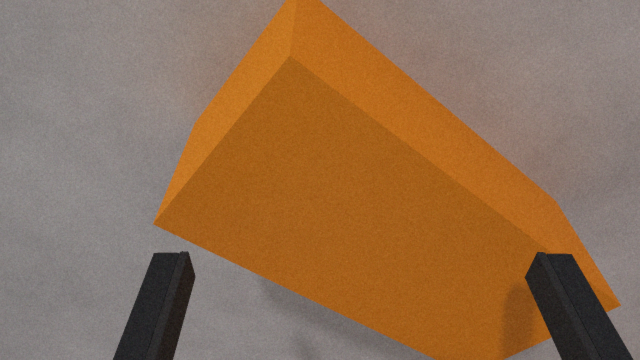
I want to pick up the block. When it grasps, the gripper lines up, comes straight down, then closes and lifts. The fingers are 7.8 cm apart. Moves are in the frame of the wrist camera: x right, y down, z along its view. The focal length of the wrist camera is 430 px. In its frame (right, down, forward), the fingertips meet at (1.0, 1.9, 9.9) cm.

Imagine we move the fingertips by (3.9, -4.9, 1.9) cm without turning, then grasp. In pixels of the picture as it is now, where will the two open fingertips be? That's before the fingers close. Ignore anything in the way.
(354, 73) and (637, 74)

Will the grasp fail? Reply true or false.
true

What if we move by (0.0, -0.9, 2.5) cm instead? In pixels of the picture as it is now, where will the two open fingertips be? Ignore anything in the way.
(217, 215) and (488, 215)
